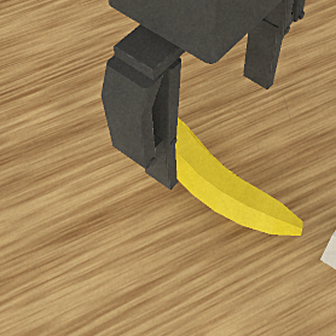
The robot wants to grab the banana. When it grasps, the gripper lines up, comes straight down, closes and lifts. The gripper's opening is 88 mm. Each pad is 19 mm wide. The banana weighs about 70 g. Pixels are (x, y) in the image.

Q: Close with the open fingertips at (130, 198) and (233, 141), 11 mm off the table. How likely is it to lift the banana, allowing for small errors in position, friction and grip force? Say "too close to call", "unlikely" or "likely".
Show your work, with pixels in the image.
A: Way in: clear.
The fingers overlap it by 17 mm from their tips.
Width at the pads: 33 mm
Once gripped, the pads press on it about 5° from head-on.
Weight: about 70 g
Center of mass: (213, 176), 19 mm horizontally from the middle of where it's gripped
The pads can hold that.
Answer: likely
